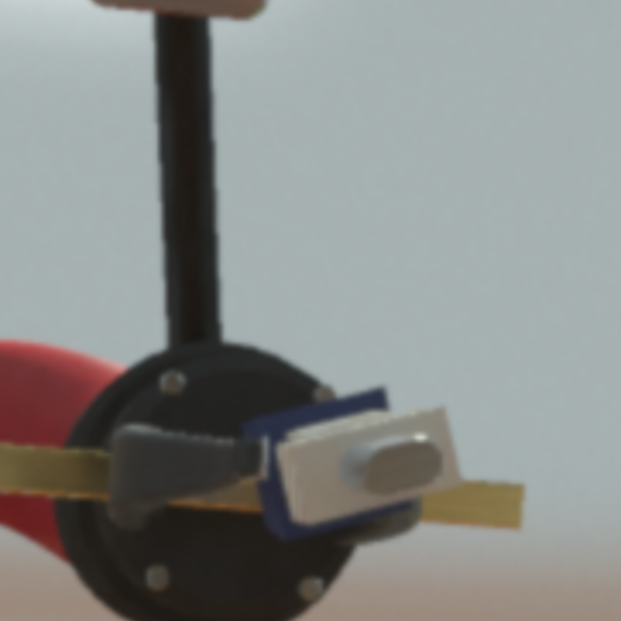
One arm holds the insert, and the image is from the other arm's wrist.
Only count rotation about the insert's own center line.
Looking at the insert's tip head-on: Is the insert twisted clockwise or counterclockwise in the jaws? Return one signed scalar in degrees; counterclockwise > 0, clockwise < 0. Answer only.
+19

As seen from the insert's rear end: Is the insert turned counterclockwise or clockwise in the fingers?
clockwise
